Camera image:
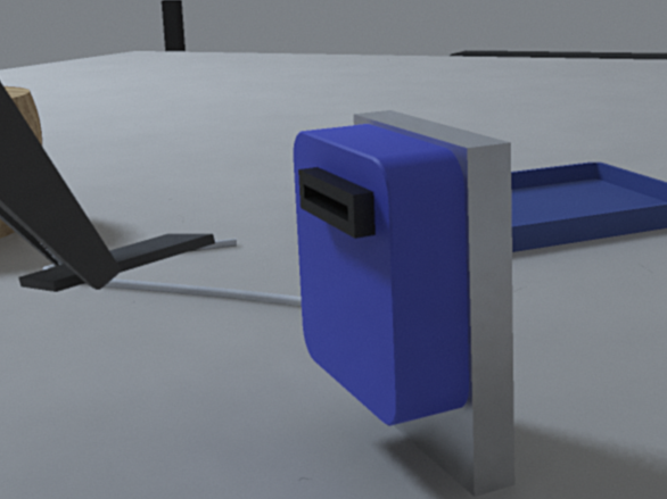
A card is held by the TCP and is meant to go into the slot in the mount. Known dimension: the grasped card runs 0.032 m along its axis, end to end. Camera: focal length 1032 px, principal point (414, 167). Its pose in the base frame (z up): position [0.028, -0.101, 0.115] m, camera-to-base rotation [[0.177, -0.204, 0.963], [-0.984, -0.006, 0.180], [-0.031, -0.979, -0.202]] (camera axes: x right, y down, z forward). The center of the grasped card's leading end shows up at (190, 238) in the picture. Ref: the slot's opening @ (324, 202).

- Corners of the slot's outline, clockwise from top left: (303, 183), (347, 206), (348, 221), (304, 198)
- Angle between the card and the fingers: 64 degrees
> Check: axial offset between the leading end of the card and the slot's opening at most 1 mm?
No
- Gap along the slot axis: 30 mm
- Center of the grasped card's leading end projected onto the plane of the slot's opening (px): (323, 218)
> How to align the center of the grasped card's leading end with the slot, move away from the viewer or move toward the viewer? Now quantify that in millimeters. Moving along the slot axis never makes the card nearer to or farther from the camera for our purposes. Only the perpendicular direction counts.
2 mm toward
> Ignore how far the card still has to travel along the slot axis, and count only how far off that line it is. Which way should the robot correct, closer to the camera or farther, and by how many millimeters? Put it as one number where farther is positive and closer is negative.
-2 mm
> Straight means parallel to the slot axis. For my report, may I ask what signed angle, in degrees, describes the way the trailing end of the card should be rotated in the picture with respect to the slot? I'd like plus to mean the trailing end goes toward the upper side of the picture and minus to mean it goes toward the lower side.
+8°
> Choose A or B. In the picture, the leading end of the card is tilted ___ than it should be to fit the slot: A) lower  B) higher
B
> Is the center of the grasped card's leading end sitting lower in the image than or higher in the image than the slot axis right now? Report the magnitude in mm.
3 mm lower
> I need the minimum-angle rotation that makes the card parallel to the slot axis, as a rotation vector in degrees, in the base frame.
[4, 3, -10]
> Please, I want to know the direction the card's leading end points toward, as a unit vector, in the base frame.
[0.73, -0.67, 0.09]
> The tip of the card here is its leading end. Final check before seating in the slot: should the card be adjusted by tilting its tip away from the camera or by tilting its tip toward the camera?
It should be adjusted by tilting its tip 9° toward the camera.
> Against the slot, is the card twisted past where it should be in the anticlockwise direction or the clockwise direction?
anticlockwise
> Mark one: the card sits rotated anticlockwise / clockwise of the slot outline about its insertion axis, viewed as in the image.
anticlockwise
